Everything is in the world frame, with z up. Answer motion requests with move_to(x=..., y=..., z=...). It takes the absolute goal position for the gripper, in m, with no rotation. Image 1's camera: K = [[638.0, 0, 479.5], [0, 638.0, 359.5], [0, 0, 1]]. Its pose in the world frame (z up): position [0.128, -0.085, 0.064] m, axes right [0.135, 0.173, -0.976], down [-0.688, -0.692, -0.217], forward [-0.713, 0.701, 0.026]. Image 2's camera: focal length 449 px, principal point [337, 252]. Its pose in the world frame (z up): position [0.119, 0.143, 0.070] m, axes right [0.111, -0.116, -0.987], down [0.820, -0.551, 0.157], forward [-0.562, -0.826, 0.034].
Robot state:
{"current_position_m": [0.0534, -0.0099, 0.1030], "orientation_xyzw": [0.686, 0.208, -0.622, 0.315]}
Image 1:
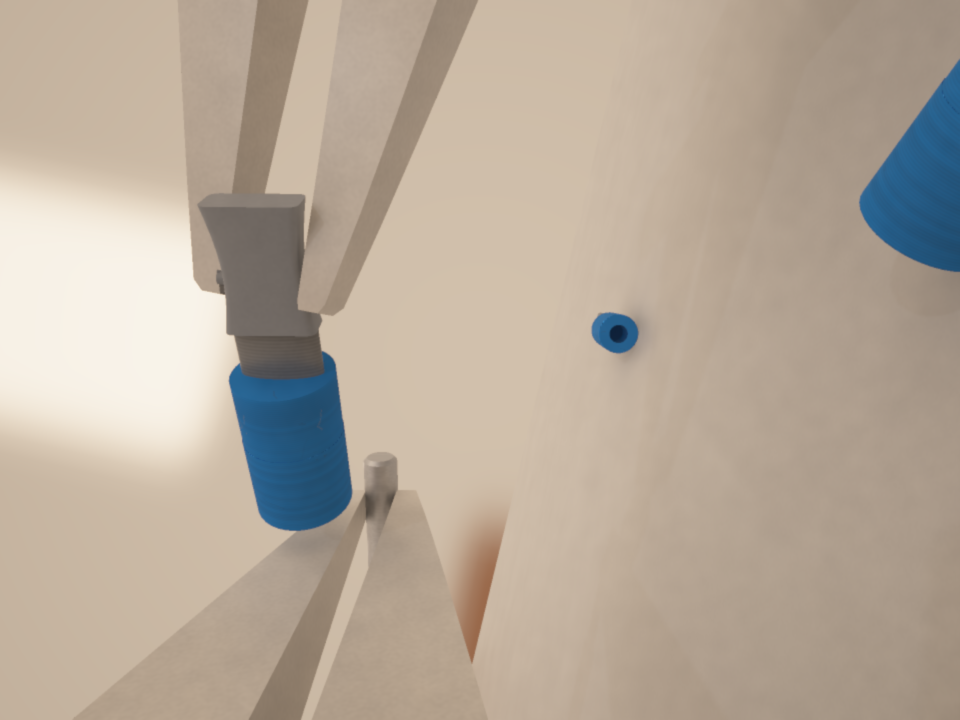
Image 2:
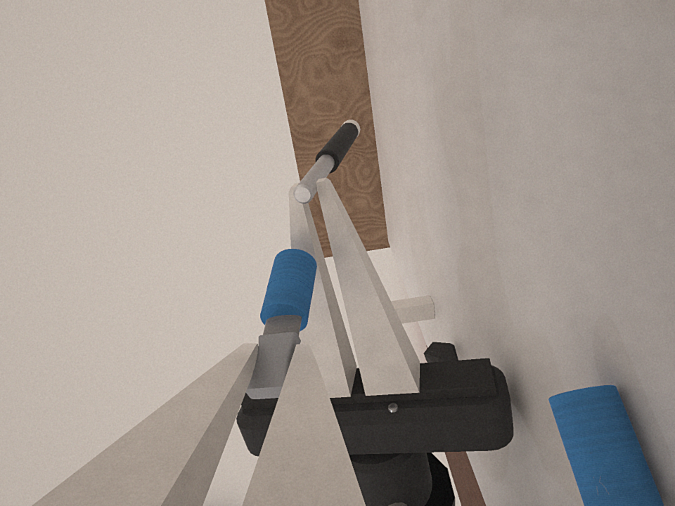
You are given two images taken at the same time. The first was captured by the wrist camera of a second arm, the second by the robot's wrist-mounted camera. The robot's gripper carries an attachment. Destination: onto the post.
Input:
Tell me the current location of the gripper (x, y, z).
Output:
[0.0534, -0.0099, 0.1030]
